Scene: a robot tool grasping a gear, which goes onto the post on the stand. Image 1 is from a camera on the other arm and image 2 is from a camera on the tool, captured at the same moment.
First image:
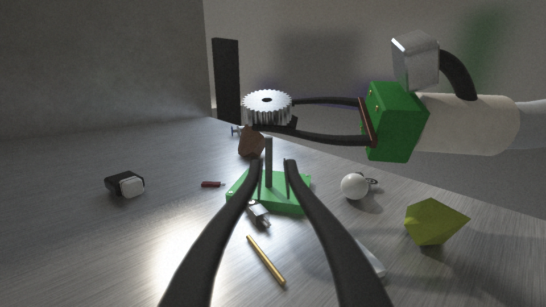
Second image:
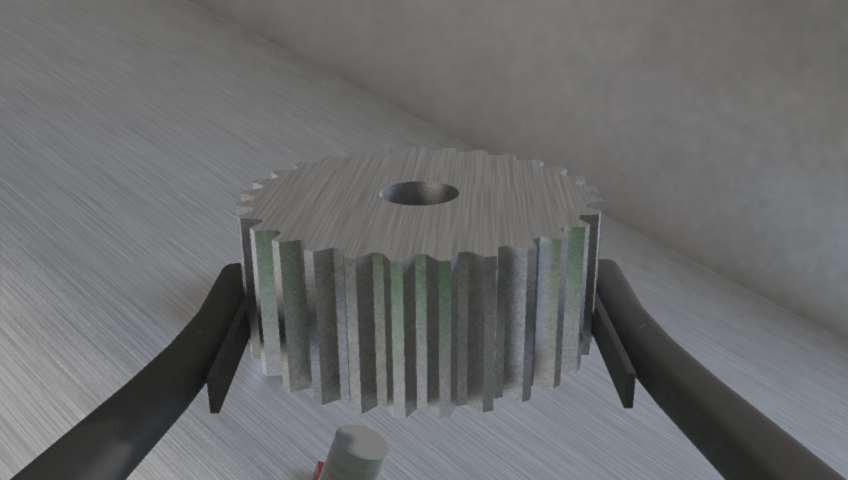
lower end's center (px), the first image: x=267, y=117
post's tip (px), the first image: x=268, y=137
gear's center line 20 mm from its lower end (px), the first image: x=267, y=100
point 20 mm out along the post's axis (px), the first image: x=268, y=119
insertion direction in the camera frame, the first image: [-0.01, 0.94, 0.34]
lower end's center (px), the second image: x=420, y=324
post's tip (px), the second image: x=362, y=441
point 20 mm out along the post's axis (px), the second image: x=402, y=335
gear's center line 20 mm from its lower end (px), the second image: x=419, y=200
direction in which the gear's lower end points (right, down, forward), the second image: [0.01, 0.93, 0.36]
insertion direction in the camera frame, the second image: [-0.33, 0.89, 0.32]
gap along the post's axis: 21.9 mm
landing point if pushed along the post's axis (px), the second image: x=376, y=439
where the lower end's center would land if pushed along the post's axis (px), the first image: x=267, y=136
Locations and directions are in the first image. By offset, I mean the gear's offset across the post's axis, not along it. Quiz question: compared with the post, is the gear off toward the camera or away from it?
Away from it
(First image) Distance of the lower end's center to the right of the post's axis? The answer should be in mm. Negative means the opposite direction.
-1.2
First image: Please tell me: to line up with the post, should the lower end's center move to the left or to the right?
right
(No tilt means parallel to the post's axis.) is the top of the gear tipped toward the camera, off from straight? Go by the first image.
yes
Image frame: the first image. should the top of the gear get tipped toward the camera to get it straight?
no
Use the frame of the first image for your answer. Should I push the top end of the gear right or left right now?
Right
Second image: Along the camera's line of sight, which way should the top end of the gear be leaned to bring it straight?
Away from the camera
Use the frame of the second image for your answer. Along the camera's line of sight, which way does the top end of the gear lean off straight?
Toward the camera
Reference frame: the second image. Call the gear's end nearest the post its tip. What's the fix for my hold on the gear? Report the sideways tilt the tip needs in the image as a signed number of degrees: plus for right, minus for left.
-19°
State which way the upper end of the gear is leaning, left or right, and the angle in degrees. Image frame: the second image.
Left, 19 degrees
